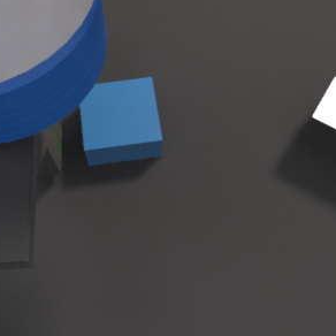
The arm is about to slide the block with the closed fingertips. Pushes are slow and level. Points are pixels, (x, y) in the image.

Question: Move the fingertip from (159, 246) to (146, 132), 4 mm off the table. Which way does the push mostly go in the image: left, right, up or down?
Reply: up

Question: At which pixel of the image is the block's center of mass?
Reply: (120, 121)

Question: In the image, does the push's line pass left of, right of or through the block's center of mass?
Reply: Right of it

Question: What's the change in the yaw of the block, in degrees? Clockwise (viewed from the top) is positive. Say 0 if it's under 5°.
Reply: -34
